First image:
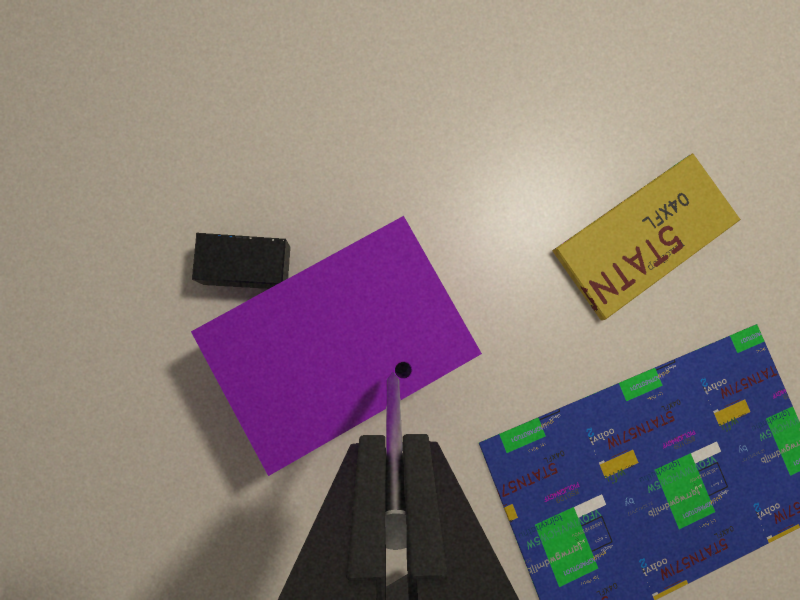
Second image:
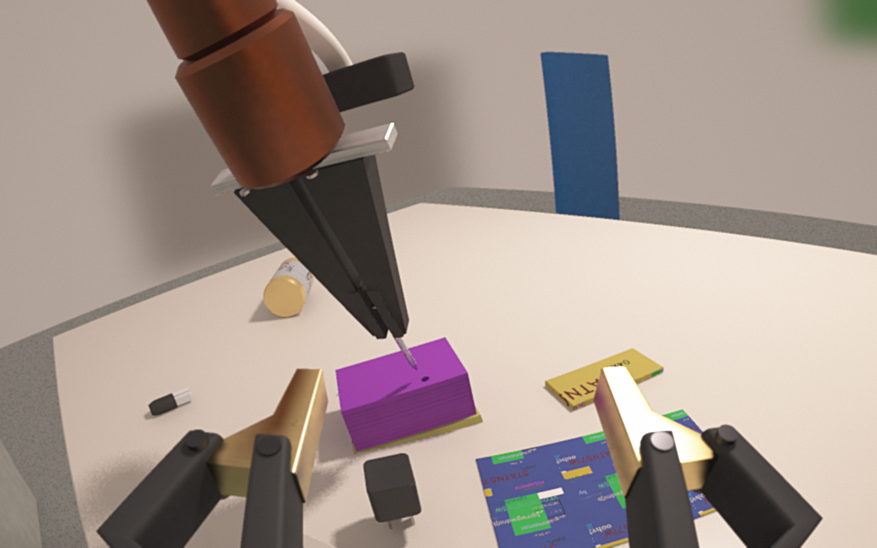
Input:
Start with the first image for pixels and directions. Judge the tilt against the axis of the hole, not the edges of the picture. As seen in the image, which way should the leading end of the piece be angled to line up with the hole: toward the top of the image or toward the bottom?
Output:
bottom
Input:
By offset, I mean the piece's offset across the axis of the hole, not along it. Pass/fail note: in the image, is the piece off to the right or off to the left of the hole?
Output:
Off to the left
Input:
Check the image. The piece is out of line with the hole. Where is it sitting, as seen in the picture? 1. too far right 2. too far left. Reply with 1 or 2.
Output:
2
